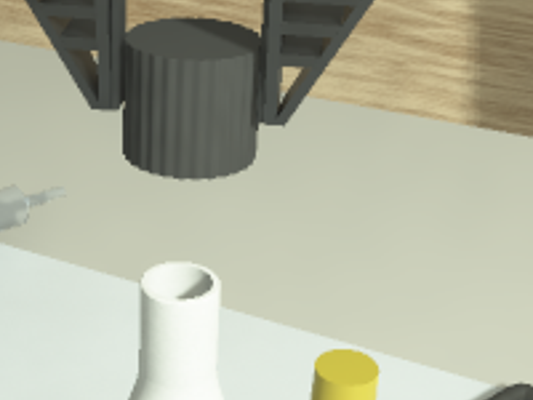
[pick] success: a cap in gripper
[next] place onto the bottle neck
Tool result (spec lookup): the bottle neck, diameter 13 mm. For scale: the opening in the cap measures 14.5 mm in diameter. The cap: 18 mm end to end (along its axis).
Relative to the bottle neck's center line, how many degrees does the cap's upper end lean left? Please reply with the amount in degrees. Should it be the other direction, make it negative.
0
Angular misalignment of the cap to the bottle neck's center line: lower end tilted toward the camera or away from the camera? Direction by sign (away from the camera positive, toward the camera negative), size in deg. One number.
-3
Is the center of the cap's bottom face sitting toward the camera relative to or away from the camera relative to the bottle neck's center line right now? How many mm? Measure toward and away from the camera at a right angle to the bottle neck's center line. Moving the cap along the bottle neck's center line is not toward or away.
1.0 mm away
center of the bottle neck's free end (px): [180, 281]
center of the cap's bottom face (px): [189, 152]
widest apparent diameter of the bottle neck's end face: 80 px
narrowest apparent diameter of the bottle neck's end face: 42 px
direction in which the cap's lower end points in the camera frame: [-0.02, 0.88, 0.48]
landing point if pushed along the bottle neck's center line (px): [185, 278]
